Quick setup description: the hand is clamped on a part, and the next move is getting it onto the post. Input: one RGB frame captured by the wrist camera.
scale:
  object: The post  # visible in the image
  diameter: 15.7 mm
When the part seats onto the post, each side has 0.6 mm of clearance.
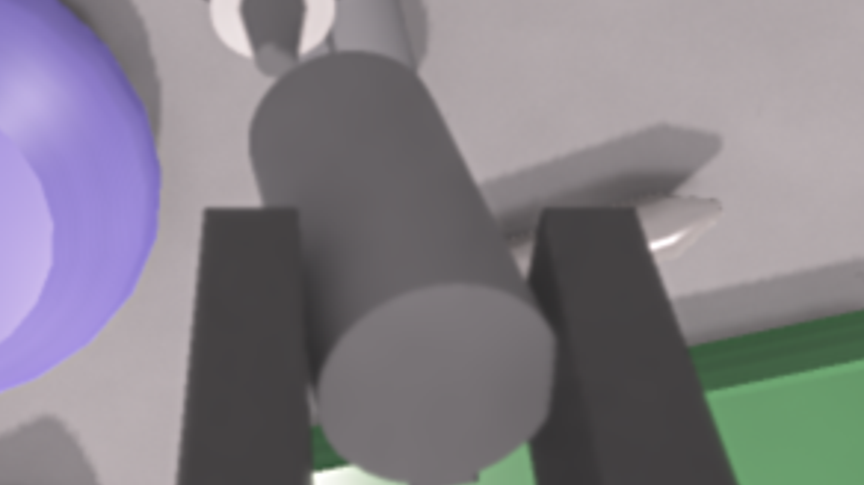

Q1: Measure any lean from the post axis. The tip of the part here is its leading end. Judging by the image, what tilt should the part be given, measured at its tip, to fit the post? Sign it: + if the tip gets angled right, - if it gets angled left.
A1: 8°
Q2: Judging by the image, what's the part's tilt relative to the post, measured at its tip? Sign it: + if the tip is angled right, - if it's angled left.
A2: -8°
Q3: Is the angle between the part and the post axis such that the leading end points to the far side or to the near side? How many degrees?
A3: 5 degrees to the far side
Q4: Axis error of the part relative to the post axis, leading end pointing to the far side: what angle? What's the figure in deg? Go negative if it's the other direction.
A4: 5
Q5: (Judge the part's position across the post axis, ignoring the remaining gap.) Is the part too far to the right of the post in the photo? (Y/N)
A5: Y
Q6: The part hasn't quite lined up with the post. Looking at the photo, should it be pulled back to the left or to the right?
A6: It should be pulled back to the left.
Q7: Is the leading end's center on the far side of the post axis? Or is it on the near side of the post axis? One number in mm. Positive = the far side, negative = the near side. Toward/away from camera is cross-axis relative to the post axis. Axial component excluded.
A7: 4.7
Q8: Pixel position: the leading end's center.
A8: (342, 134)
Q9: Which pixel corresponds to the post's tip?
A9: (276, 59)
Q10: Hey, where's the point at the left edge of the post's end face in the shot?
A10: (254, 62)
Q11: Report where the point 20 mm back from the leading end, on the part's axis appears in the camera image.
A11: (387, 250)
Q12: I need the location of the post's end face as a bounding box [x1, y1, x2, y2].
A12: [254, 41, 298, 77]
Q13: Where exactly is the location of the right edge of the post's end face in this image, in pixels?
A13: (298, 57)
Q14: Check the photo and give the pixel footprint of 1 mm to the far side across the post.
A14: 7.7
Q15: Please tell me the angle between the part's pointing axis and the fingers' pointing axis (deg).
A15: 18
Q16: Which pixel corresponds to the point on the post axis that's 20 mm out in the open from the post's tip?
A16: (285, 179)
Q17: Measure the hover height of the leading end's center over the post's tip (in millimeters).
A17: 7.7
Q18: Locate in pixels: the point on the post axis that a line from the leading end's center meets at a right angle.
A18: (279, 103)
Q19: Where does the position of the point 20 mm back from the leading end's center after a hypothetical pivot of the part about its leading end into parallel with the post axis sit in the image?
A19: (360, 267)
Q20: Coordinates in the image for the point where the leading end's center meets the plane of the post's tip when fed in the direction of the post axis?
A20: (337, 90)
